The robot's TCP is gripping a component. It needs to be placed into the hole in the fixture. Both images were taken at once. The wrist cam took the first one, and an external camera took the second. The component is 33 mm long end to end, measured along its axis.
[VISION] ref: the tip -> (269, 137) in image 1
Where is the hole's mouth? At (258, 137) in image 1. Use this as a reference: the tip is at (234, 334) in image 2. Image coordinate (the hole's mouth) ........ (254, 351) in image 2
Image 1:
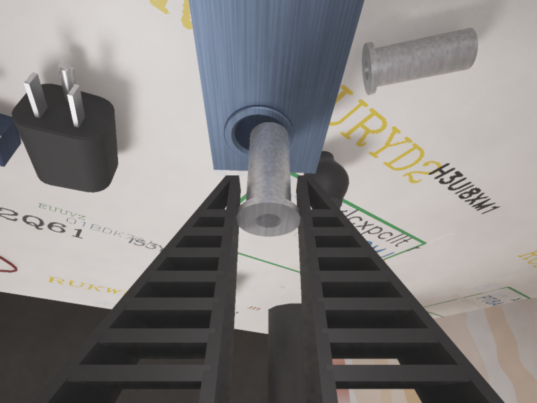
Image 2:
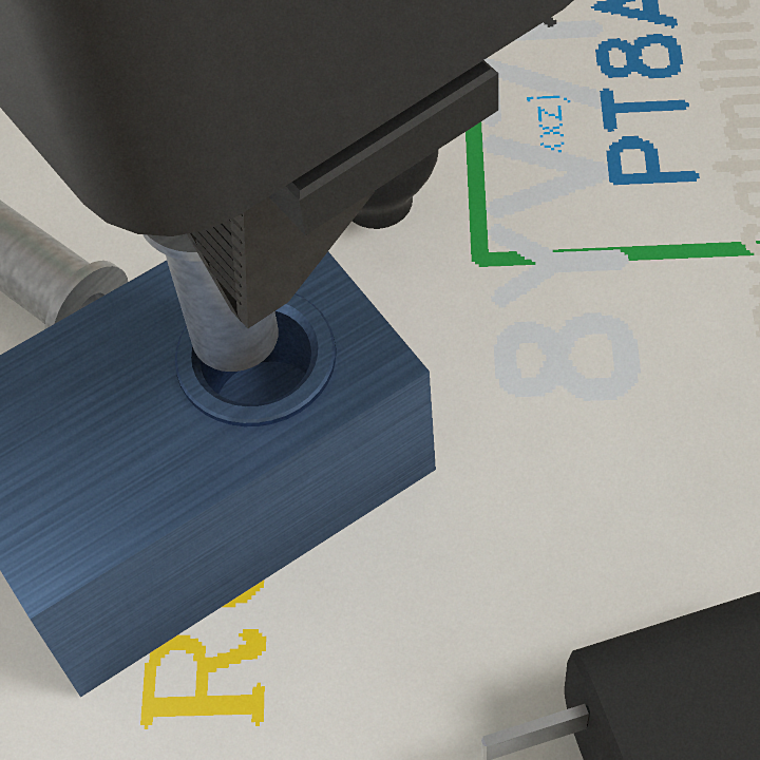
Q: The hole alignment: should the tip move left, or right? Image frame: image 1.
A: Left

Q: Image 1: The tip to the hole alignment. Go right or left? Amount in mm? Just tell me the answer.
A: Left, 3.6 mm

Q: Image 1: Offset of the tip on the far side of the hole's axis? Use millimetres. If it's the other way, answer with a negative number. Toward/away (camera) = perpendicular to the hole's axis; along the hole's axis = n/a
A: -0.9

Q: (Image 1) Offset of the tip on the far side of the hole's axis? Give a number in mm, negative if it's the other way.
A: -0.9

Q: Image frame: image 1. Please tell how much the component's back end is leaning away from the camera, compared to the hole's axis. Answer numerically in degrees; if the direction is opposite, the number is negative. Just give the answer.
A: 0
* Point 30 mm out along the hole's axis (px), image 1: (256, 209)
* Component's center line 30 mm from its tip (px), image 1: (268, 210)
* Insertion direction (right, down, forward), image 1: [0.00, -0.81, 0.58]
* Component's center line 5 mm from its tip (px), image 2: (230, 316)
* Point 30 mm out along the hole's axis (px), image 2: (225, 230)
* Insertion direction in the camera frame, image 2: [0.06, 0.52, 0.85]
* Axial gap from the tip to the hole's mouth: 1.2 mm
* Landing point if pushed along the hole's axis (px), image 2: (235, 338)
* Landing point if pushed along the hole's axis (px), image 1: (269, 135)

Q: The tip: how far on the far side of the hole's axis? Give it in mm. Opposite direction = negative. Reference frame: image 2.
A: 3.0

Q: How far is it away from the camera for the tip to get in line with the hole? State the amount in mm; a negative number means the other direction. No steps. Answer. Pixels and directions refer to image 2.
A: -3.0

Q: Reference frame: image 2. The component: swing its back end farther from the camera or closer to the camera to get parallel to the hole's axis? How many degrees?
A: Farther, 1 deg
